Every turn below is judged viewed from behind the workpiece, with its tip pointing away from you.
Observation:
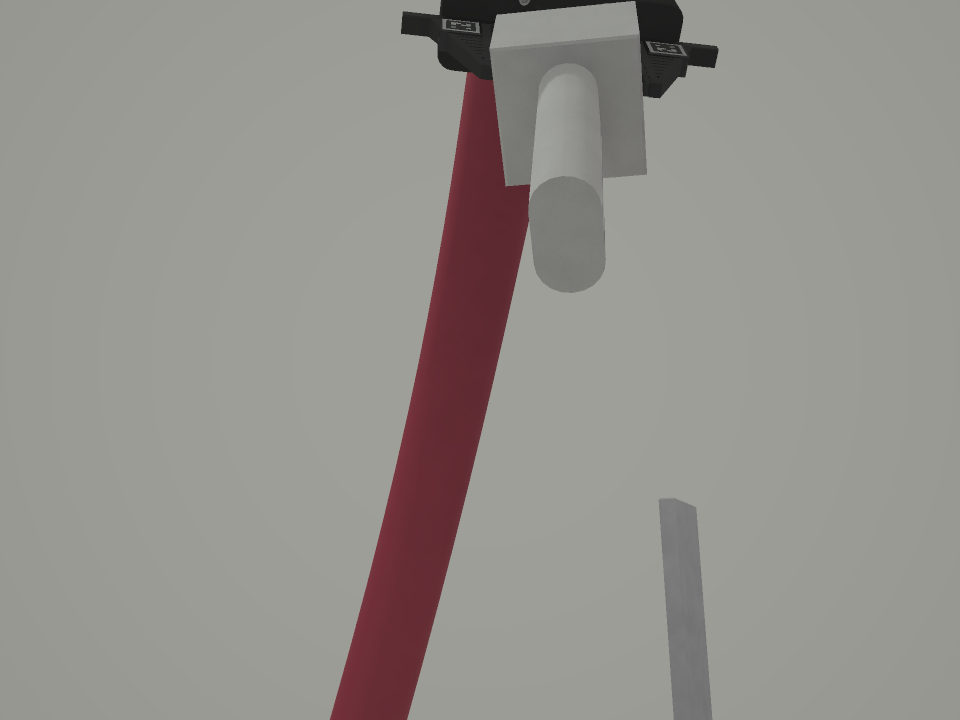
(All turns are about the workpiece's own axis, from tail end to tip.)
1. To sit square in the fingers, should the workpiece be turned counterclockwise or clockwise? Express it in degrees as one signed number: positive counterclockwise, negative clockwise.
13.6
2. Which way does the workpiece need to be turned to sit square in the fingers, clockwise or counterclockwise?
counterclockwise
